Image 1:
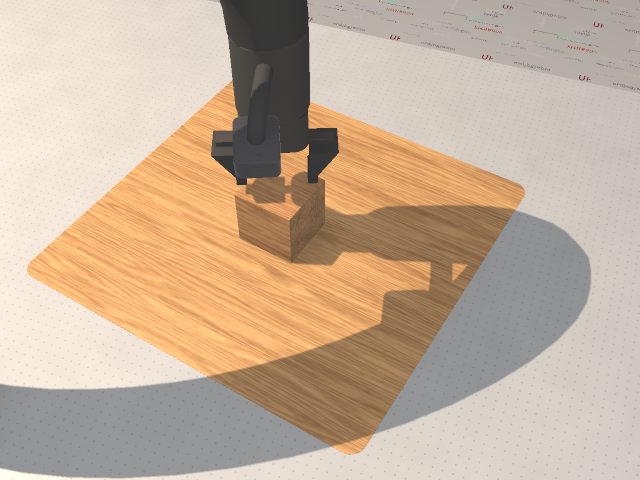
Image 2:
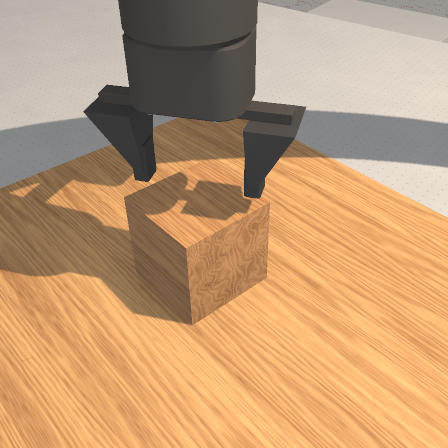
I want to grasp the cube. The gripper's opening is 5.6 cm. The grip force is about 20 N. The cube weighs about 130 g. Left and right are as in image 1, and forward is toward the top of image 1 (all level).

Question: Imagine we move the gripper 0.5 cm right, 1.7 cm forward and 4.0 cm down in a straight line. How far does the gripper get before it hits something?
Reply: About 1.3 cm
